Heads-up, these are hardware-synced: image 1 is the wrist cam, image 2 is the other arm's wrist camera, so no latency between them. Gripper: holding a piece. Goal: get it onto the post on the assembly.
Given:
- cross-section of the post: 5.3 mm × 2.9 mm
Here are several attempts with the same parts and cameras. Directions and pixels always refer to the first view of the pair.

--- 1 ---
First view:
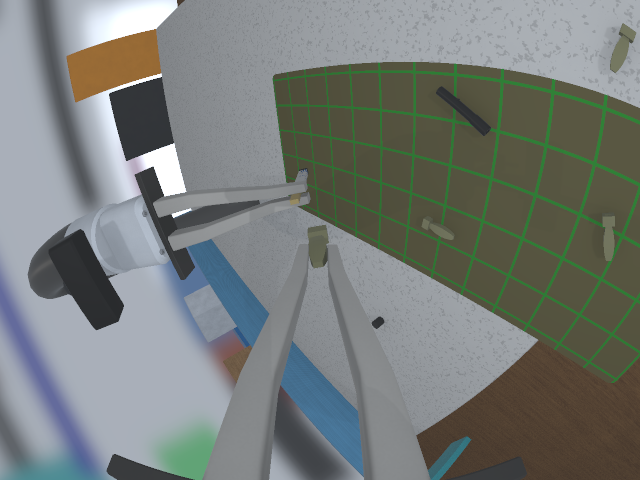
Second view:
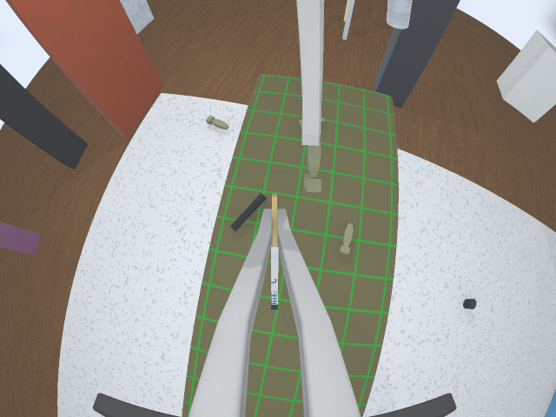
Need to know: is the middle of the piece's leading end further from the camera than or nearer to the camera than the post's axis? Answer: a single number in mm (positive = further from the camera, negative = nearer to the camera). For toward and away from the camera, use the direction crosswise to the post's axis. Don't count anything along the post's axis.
17.6

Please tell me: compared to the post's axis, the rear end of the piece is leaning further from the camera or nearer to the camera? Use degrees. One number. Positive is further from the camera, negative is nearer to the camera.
-0.4
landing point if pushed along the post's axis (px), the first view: x=318, y=232

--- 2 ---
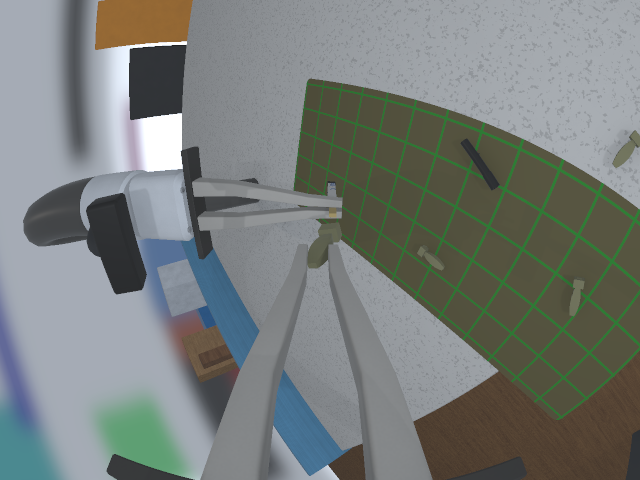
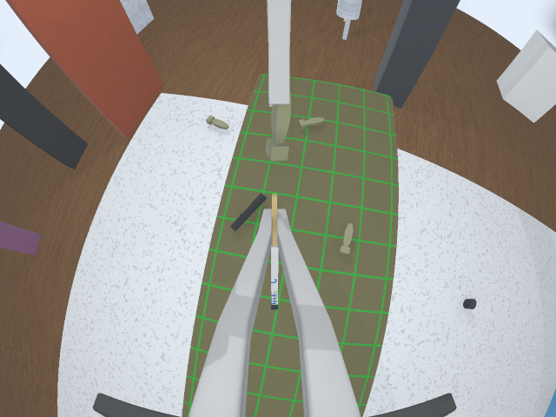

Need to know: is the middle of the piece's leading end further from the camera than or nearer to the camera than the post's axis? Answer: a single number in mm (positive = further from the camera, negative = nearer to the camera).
0.8

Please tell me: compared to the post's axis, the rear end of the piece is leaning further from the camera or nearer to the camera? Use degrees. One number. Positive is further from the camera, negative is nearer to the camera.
4.5
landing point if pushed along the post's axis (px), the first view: x=331, y=216
